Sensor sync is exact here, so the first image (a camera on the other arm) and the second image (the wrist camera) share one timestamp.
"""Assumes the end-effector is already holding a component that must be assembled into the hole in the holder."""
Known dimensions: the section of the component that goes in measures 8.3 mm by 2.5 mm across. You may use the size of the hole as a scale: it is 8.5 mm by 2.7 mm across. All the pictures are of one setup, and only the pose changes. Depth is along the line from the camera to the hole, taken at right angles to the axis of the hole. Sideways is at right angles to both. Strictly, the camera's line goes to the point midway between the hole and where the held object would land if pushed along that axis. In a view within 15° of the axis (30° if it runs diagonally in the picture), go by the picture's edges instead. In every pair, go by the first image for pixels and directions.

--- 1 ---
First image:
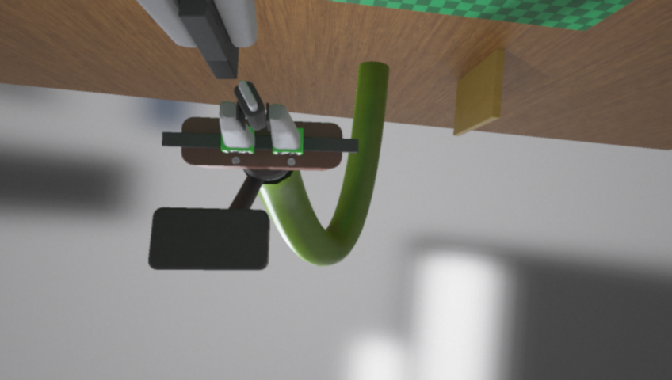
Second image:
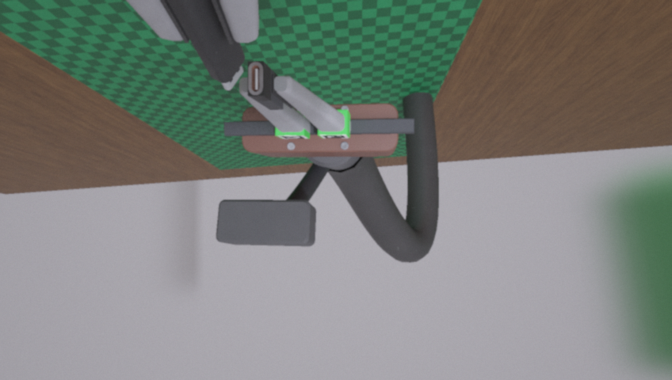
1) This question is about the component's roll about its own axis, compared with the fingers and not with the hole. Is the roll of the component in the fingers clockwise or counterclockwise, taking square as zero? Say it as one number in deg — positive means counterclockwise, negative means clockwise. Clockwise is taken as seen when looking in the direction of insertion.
-28
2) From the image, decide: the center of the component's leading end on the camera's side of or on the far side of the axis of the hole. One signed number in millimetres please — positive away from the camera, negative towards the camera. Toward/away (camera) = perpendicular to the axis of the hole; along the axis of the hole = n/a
-4
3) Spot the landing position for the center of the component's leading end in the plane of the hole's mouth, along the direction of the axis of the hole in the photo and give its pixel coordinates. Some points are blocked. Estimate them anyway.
[236, 71]

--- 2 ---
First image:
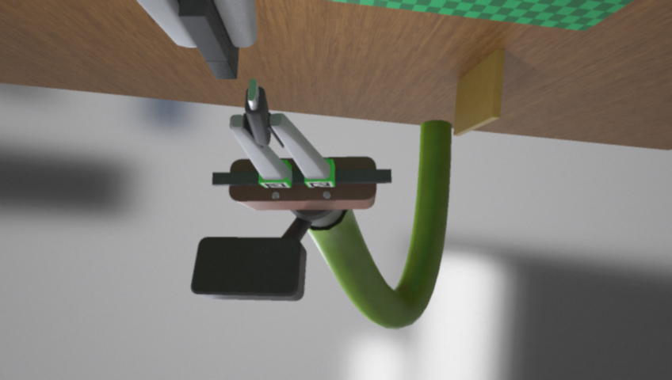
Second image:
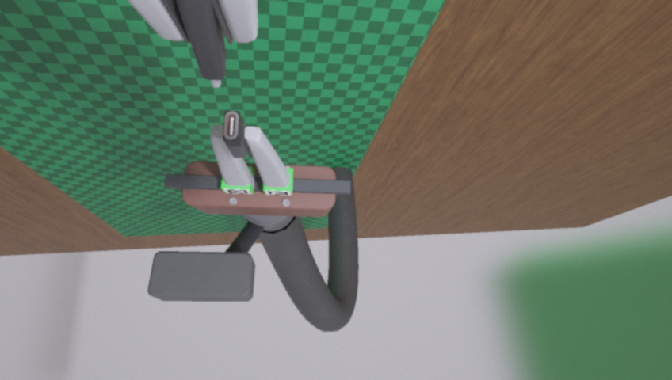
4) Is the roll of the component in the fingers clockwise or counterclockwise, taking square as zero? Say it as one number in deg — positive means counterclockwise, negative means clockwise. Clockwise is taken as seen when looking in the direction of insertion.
2
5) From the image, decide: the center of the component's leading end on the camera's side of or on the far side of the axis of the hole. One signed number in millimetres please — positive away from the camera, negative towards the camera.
5
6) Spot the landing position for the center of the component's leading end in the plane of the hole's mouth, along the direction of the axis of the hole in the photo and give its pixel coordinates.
[229, 39]

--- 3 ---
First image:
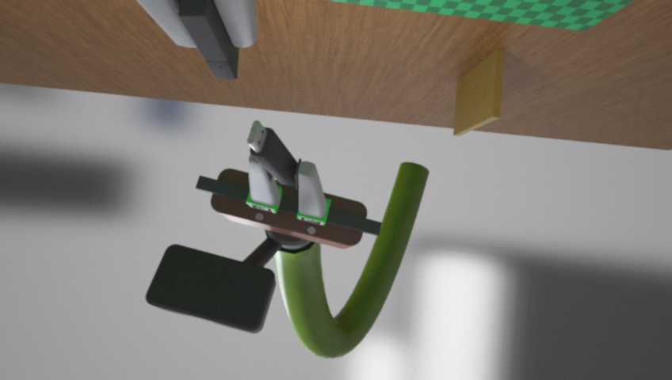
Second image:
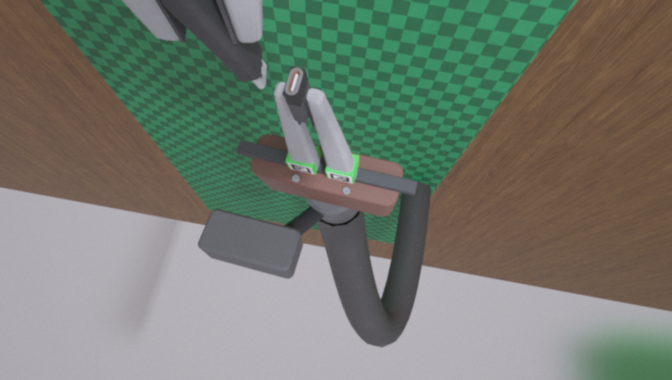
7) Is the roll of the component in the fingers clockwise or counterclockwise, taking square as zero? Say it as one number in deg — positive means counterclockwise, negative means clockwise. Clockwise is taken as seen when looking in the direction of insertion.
0
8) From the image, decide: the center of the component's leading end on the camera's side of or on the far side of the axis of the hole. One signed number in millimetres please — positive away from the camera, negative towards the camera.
-11
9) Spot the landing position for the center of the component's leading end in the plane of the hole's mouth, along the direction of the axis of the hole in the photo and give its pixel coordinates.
[234, 98]
